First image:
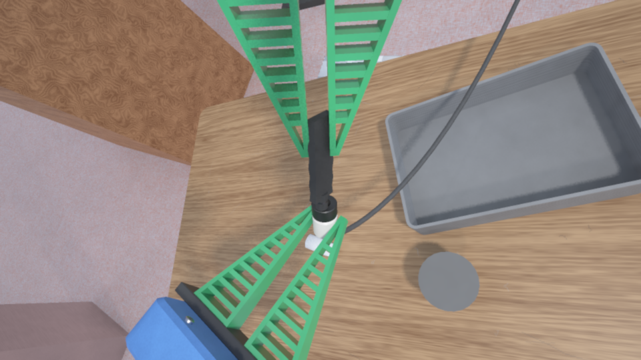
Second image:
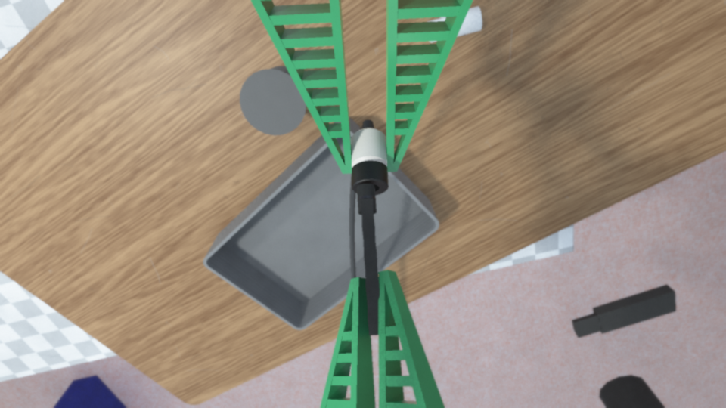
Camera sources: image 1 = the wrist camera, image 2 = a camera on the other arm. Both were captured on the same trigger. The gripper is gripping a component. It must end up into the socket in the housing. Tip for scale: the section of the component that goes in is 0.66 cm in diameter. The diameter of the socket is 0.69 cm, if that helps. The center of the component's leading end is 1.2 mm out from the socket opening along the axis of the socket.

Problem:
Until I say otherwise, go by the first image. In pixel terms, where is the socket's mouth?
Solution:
[324, 202]
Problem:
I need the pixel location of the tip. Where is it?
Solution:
[321, 206]
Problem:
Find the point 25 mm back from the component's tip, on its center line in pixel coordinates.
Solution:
[321, 167]
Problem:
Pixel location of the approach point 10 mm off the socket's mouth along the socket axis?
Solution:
[323, 189]
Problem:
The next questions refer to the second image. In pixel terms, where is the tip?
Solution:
[365, 186]
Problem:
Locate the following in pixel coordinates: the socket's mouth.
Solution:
[370, 188]
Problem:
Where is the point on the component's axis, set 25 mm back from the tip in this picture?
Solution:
[370, 254]
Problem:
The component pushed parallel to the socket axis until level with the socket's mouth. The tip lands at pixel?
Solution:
[365, 183]
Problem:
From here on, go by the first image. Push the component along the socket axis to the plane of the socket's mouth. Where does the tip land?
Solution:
[321, 208]
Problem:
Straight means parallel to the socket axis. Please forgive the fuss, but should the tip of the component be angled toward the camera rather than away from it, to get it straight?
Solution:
No
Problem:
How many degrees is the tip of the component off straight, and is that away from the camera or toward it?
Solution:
5°, toward the camera
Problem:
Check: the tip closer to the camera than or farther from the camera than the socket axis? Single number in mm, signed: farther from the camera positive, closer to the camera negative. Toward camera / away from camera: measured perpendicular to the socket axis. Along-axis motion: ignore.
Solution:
-4.1
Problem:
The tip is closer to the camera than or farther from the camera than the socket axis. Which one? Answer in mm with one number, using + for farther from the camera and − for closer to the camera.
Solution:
-4.1
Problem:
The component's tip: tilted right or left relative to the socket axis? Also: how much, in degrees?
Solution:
2 deg left
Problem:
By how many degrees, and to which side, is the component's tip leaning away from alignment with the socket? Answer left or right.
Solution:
2 degrees, left
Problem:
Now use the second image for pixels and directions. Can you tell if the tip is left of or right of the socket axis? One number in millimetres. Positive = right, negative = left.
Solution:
-1.7
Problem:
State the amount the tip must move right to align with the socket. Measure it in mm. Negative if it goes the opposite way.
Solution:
1.7
